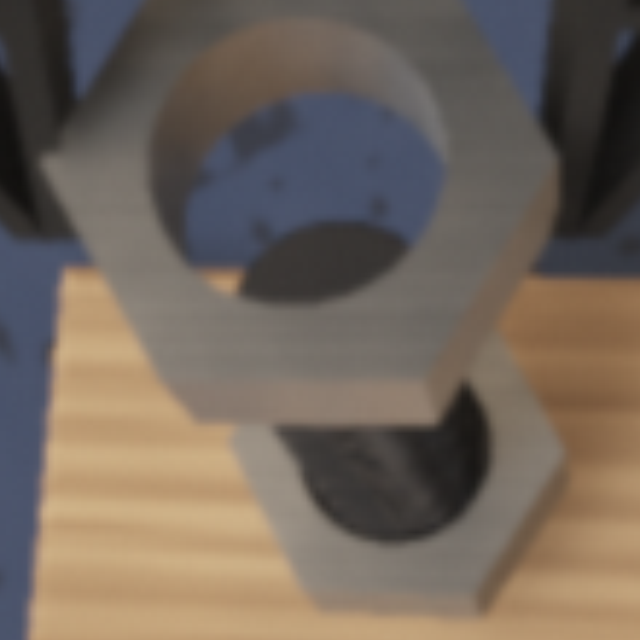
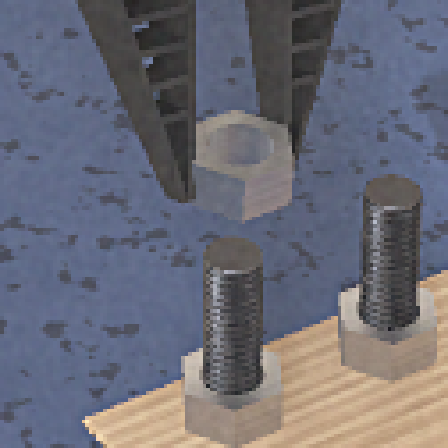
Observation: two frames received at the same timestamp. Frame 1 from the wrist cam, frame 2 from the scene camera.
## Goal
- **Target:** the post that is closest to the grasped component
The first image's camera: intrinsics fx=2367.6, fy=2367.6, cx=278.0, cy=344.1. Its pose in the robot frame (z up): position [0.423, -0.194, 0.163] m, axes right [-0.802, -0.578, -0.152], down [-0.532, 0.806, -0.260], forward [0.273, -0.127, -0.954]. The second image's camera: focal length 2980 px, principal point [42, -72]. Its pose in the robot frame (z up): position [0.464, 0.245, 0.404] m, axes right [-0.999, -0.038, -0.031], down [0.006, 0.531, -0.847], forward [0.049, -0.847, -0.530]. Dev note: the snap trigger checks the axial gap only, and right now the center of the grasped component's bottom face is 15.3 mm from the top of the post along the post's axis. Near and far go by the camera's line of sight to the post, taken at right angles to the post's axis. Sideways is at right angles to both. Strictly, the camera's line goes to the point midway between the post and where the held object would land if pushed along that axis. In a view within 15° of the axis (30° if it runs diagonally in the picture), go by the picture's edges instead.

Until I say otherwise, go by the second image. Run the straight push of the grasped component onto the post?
No. Swing the grasped component's top 3° to the left, pivoting on its lower end. Shift the grasped component 1 mm to the left and 1 mm nearer to the camera. Then guide it straight on.
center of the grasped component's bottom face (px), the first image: [320, 222]
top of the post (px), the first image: [333, 321]
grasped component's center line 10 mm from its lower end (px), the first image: [296, 161]
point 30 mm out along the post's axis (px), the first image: [238, 124]
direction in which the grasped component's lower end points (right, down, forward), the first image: [0.12, 0.21, 0.97]
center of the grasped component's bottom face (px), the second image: [237, 187]
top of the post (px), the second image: [232, 253]
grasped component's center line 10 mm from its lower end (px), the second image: [240, 145]
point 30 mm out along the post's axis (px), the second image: [233, 128]
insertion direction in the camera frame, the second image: [0.03, 0.85, 0.53]
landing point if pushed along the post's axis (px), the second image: [236, 250]
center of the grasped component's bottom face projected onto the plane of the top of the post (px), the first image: [359, 311]
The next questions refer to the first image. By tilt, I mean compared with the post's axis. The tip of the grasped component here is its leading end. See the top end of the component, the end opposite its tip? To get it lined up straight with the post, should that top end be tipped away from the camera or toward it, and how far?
Away from the camera, 3 degrees.
